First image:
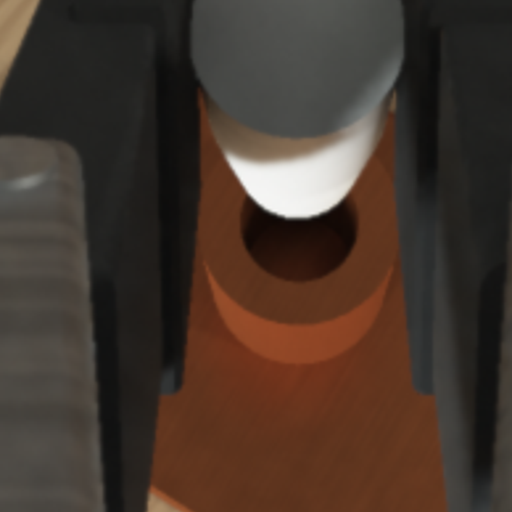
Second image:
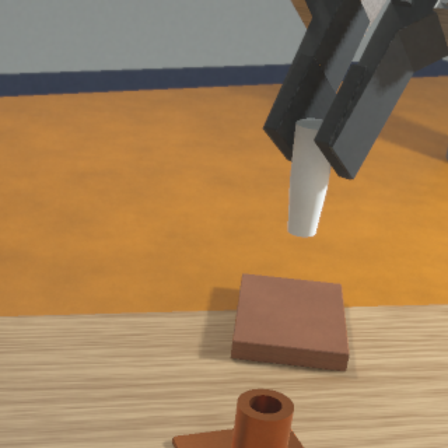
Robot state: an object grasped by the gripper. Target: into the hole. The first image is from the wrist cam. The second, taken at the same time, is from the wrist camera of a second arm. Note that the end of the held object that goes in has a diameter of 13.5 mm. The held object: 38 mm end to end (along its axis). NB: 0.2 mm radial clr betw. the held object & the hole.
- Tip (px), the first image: (298, 155)
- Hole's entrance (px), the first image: (299, 222)
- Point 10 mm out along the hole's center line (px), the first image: (299, 207)
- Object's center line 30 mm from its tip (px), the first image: (297, 62)
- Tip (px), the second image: (301, 231)
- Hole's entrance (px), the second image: (265, 404)
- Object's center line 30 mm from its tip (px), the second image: (313, 147)
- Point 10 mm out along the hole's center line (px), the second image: (268, 383)
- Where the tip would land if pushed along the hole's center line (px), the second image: (275, 398)
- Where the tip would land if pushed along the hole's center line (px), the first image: (297, 280)
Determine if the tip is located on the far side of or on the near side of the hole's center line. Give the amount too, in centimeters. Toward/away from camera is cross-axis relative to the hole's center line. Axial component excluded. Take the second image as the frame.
Far side, 0.56 cm
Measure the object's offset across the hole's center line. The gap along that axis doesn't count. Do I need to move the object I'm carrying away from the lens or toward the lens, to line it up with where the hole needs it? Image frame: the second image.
I need to move it toward the lens.
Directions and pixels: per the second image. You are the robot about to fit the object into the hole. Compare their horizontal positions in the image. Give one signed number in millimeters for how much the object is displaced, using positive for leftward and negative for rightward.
-3.6 mm
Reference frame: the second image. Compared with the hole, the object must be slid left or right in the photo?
Left
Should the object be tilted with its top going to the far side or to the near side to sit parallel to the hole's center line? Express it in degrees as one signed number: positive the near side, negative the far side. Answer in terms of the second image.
-1
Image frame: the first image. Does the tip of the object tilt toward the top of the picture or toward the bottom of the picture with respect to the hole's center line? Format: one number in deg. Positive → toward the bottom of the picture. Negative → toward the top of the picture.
+1
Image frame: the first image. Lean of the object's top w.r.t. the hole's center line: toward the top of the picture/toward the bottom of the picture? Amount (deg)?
Up, 1 degree
